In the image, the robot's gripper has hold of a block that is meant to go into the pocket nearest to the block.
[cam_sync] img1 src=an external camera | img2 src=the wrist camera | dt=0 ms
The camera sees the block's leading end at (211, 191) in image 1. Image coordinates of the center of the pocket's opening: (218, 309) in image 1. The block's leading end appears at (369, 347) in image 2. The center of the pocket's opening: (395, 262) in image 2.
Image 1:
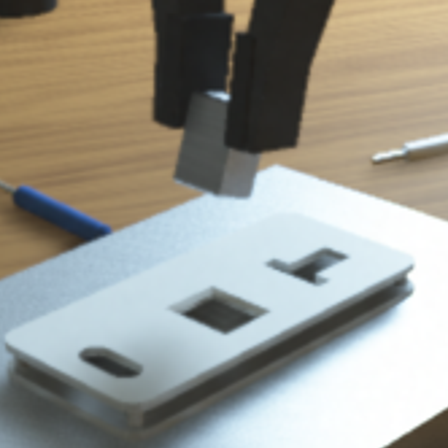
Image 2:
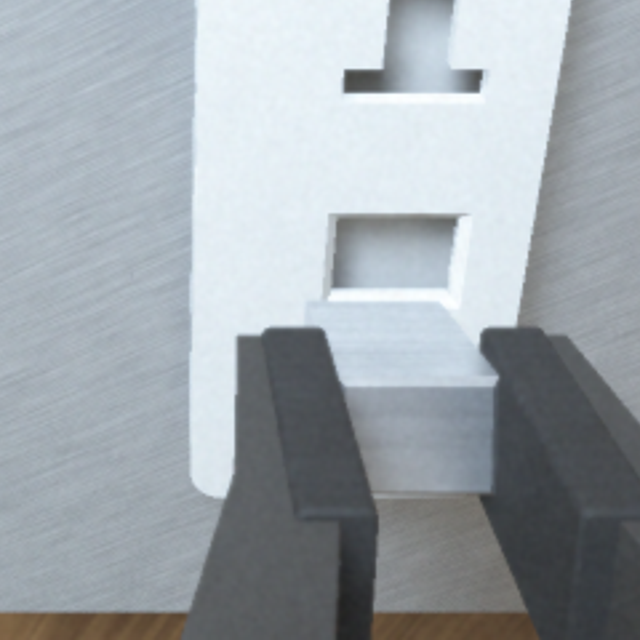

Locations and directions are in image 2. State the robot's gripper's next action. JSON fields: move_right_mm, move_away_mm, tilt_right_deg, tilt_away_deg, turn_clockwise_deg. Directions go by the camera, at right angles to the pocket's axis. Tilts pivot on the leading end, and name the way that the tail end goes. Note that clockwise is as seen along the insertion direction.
{"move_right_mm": 8.2, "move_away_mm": 12.9, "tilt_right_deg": -6, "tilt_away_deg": 19, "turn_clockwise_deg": 0}
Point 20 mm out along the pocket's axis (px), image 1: (217, 252)
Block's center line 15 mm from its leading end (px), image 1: (221, 145)
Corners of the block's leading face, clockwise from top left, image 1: (176, 182), (204, 184), (246, 199), (218, 198)
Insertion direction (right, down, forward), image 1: [0.03, 0.95, 0.31]
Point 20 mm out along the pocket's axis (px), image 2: (419, 334)
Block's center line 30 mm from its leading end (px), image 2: (418, 438)
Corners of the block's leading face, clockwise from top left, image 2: (310, 304), (431, 304), (429, 390), (309, 390)
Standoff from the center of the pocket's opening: 3.42 cm
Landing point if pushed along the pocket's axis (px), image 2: (335, 218)
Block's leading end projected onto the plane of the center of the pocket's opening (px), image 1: (213, 288)
